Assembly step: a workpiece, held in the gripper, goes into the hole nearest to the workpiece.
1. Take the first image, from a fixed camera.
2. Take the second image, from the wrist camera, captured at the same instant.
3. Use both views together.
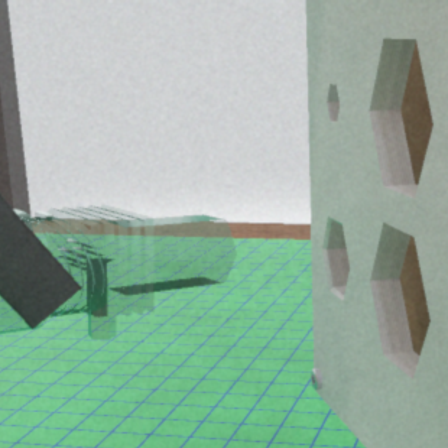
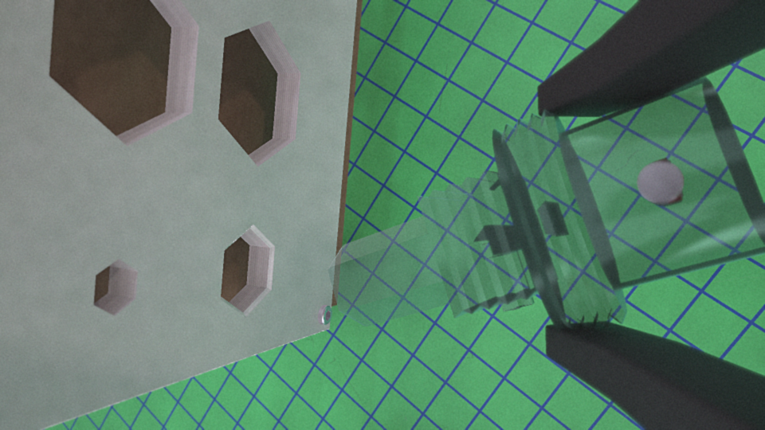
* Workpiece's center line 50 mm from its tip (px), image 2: [592, 209]
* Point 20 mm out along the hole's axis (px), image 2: [321, 282]
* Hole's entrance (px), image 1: [335, 258]
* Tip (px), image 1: [216, 248]
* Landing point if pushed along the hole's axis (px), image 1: [336, 238]
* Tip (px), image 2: [352, 286]
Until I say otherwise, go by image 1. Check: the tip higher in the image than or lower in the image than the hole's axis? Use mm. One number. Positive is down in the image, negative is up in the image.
-4.9
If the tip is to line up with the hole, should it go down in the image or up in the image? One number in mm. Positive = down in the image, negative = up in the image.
4.9
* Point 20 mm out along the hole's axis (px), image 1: [258, 264]
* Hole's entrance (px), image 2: [249, 271]
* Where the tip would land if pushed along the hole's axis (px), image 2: [235, 267]
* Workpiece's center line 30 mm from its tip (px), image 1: [105, 259]
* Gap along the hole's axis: 30.5 mm
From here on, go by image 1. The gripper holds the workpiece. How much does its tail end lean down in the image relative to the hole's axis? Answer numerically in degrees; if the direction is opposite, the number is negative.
1
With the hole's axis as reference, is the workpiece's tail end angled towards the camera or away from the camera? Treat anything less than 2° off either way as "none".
Towards
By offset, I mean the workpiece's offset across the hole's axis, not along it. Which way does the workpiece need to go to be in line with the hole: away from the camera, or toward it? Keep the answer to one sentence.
It needs to go away from the camera.
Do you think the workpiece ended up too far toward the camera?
Yes
